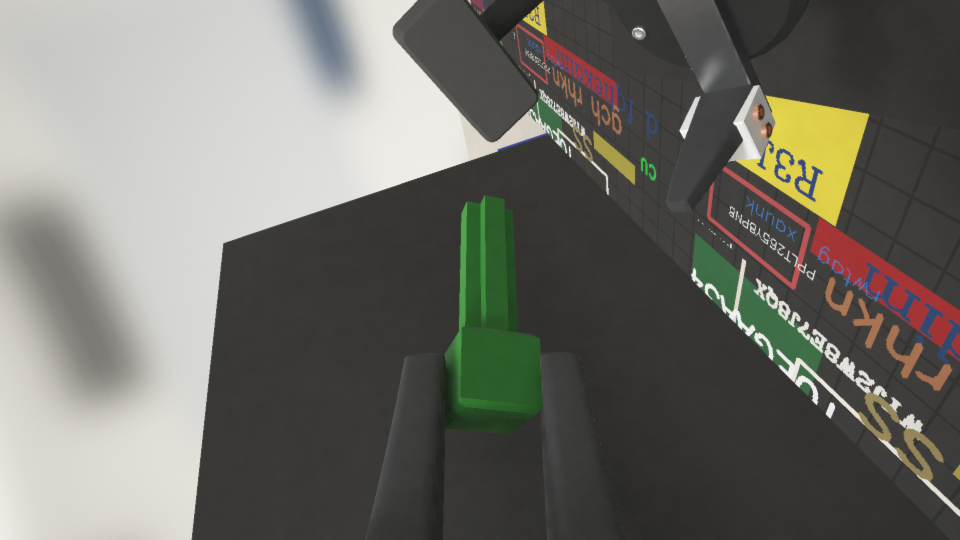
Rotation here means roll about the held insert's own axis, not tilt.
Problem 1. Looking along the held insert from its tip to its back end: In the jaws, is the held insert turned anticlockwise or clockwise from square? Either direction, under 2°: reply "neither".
anticlockwise
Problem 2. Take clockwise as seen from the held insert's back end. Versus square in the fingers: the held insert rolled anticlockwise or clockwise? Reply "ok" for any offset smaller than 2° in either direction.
clockwise
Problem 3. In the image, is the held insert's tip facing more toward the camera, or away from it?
away
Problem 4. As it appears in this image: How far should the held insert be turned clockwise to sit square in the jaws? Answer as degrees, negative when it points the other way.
-18.9
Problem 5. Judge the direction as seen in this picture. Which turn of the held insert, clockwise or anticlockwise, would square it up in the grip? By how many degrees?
anticlockwise, 18.9°
